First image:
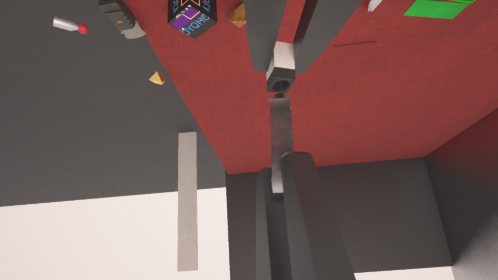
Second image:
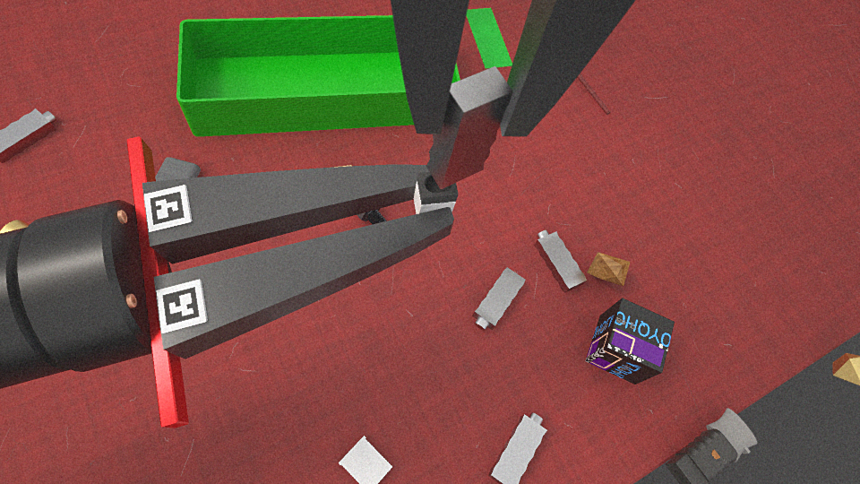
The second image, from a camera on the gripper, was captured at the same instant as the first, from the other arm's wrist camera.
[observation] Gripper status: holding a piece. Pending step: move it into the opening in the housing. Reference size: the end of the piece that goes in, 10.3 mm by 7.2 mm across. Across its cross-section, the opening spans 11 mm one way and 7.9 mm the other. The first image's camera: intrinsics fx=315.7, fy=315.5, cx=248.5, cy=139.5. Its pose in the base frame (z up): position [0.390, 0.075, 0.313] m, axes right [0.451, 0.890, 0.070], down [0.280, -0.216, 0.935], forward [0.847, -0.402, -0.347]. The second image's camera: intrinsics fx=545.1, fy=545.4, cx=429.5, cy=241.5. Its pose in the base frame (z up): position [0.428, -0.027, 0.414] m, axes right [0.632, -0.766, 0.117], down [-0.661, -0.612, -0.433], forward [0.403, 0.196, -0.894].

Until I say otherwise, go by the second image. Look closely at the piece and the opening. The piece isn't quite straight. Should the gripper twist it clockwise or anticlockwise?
clockwise

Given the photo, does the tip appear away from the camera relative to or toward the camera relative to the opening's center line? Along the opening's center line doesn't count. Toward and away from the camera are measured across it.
away

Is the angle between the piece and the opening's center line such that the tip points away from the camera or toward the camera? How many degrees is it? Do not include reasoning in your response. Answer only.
0.0°

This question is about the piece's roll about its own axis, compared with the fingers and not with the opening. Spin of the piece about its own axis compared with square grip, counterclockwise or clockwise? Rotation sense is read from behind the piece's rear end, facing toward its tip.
counterclockwise
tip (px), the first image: [279, 97]
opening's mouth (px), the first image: [280, 86]
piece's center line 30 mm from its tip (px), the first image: [282, 148]
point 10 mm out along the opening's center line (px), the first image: [281, 102]
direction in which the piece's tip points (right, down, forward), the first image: [-0.01, -0.93, 0.38]
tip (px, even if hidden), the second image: [452, 175]
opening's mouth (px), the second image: [438, 183]
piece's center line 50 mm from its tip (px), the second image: [477, 98]
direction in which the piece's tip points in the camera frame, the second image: [-0.11, 0.37, 0.92]
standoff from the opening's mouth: 4 mm
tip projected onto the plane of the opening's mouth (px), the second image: [451, 179]
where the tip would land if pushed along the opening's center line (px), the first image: [279, 91]
